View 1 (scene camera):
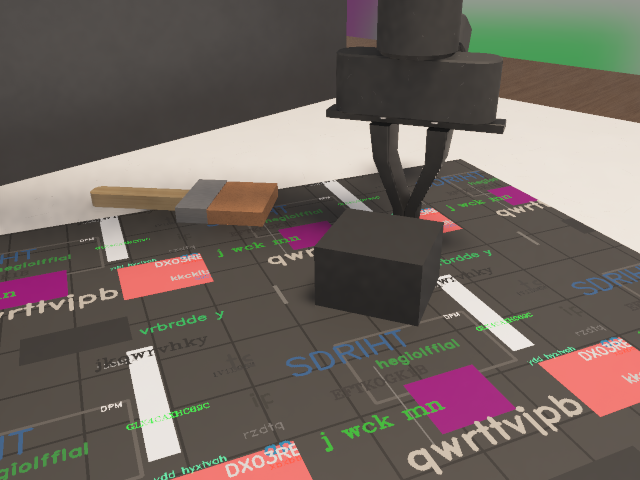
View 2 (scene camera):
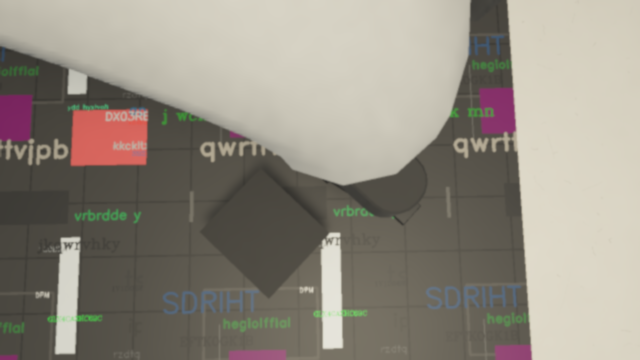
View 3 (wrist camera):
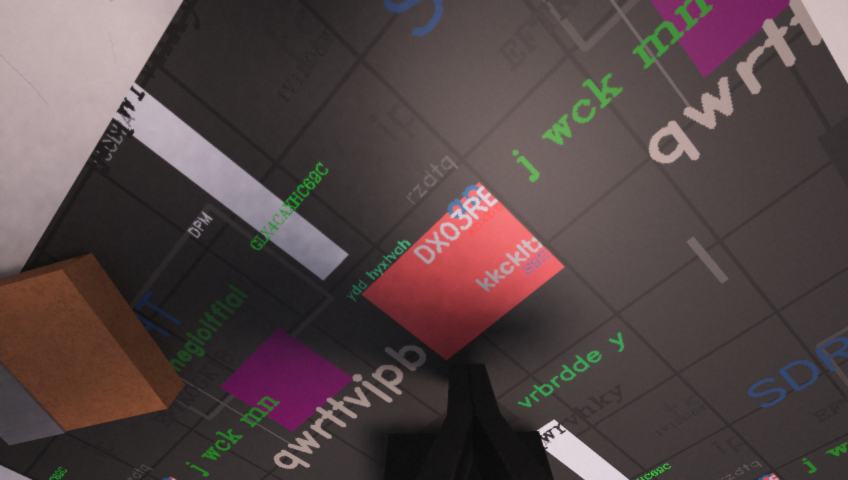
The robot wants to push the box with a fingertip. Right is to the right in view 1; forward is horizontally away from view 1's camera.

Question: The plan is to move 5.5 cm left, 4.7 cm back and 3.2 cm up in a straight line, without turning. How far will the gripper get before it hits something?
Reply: About 3.3 cm
